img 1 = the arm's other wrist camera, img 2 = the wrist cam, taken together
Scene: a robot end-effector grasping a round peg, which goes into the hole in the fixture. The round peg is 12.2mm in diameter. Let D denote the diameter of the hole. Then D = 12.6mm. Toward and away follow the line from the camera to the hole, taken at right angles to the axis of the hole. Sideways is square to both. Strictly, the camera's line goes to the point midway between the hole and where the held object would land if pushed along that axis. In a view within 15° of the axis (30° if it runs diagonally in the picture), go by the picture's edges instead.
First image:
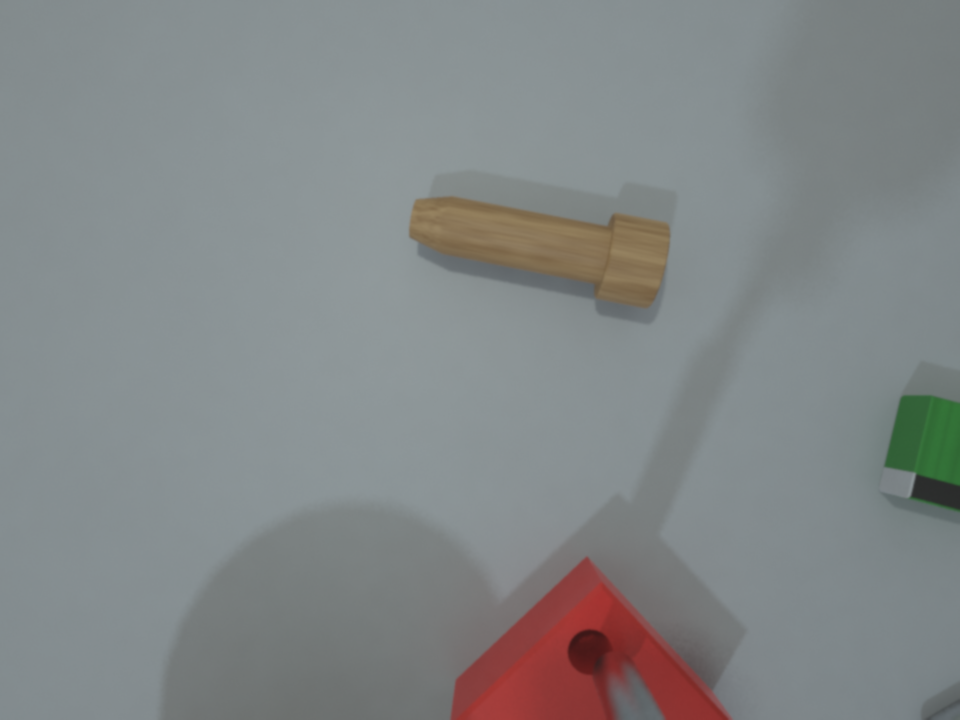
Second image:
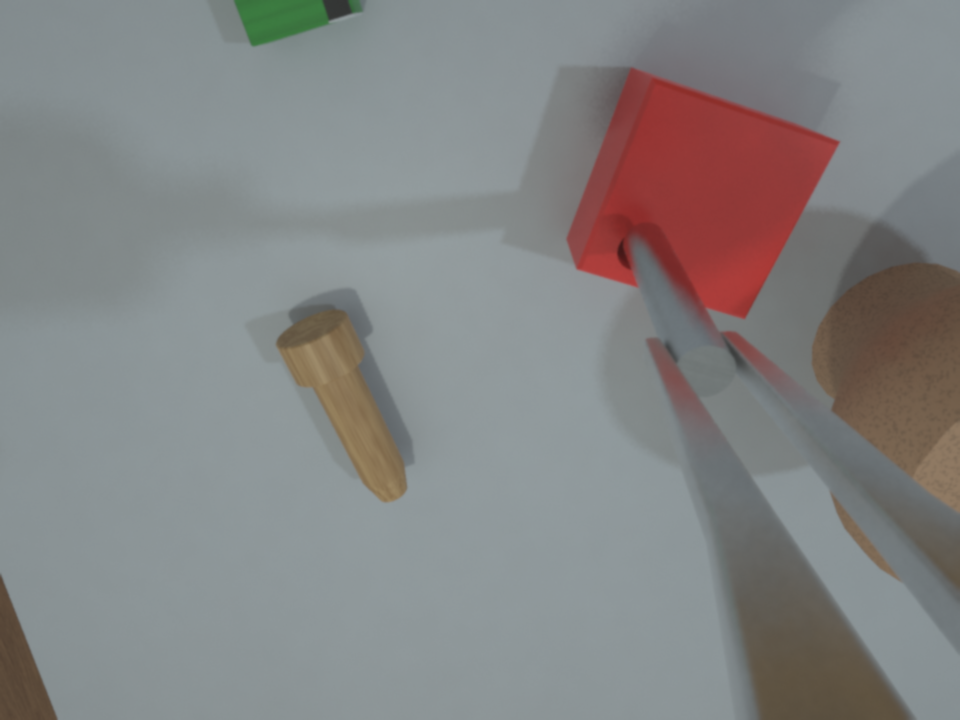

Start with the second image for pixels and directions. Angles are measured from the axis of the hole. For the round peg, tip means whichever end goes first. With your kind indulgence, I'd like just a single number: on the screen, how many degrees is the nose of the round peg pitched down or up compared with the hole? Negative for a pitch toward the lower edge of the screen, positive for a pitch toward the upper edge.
+2°
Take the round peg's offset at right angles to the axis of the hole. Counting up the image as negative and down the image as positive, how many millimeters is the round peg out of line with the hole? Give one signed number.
-6 mm
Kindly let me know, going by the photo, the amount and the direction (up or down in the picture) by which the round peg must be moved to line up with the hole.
Down, 6 mm
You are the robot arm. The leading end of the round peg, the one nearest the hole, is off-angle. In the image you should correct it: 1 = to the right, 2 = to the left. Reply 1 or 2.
2
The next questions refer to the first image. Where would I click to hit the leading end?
(615, 675)
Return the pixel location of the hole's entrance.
(590, 652)
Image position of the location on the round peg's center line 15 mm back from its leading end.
(625, 697)
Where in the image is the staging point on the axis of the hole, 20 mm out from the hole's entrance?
(601, 682)
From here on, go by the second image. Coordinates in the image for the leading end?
(644, 242)
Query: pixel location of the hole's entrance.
(637, 251)
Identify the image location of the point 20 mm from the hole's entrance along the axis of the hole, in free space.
(651, 274)
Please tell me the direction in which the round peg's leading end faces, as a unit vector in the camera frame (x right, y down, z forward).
[0.04, -0.51, 0.86]
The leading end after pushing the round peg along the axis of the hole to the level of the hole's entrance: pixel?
(638, 232)
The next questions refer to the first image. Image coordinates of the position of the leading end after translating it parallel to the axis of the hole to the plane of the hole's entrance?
(609, 661)
